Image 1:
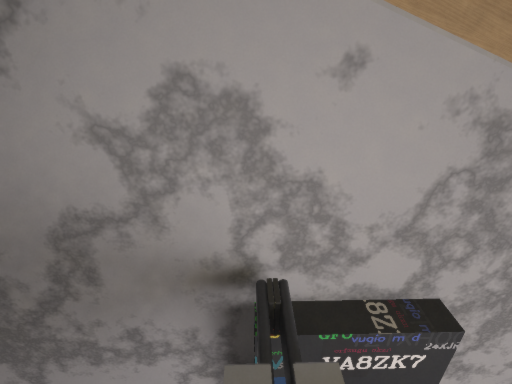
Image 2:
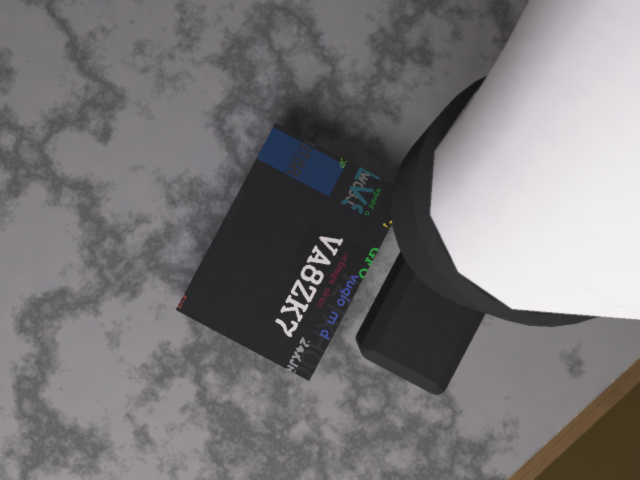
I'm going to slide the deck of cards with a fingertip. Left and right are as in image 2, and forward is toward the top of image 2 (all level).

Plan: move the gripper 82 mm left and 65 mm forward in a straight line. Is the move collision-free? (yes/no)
no
